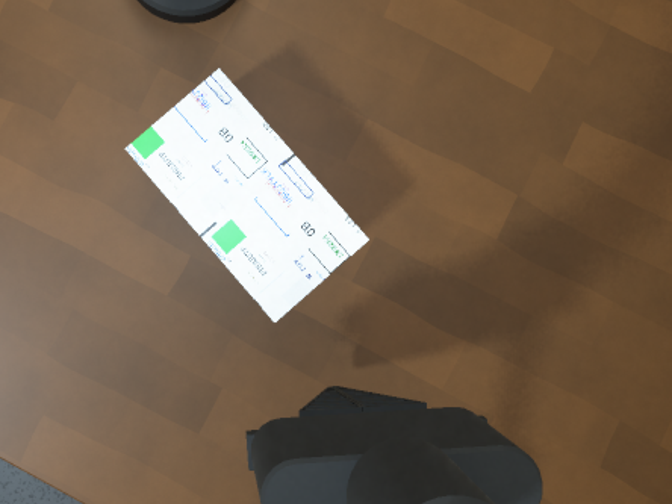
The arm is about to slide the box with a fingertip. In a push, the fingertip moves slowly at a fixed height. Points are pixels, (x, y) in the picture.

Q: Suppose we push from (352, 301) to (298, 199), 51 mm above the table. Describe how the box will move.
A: It slides, and turns counterclockwise by about 15° (seen from above).
